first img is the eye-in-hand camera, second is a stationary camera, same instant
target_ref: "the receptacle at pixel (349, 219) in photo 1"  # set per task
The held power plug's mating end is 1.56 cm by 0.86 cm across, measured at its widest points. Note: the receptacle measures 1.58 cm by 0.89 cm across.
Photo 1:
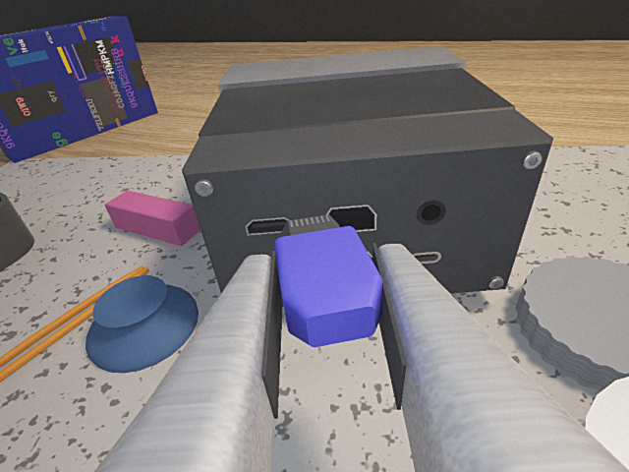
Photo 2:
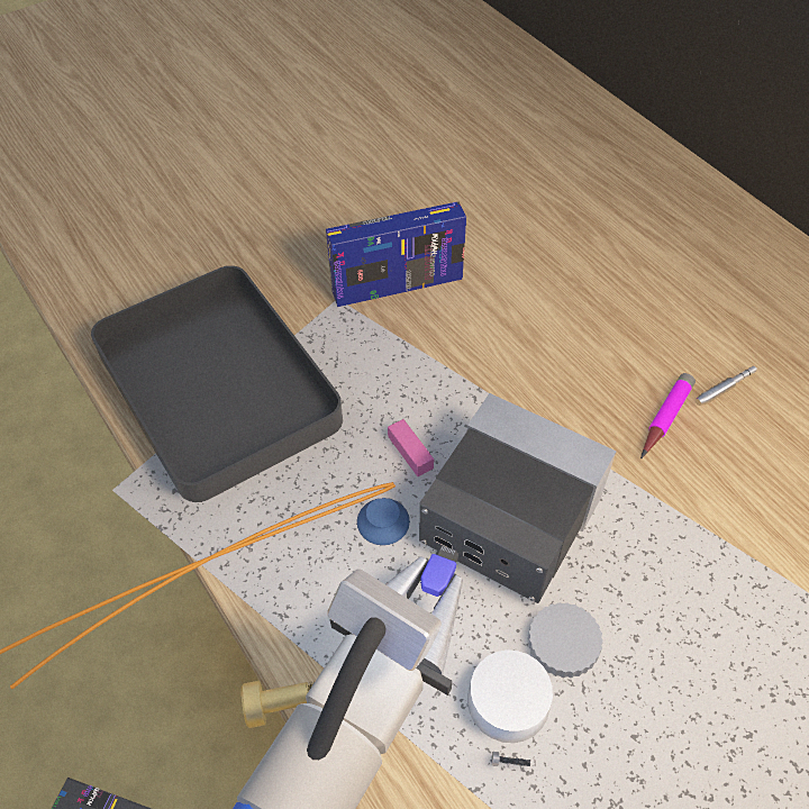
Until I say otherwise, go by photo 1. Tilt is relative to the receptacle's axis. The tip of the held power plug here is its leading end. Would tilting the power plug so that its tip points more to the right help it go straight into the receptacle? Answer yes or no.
yes

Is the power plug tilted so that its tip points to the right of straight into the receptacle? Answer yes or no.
no

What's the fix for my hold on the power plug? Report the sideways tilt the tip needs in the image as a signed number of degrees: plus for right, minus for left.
9°

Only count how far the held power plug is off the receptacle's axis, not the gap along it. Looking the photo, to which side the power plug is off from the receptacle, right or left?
Left

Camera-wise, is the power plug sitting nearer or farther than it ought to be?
nearer

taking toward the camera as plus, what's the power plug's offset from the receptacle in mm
+9.7 mm

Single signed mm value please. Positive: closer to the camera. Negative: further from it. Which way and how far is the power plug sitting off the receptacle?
9.7

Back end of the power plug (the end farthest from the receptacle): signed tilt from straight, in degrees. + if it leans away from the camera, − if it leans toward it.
-7°

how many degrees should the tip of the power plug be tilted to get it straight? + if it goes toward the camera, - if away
+7°

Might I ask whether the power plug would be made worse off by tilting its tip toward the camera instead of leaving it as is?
No
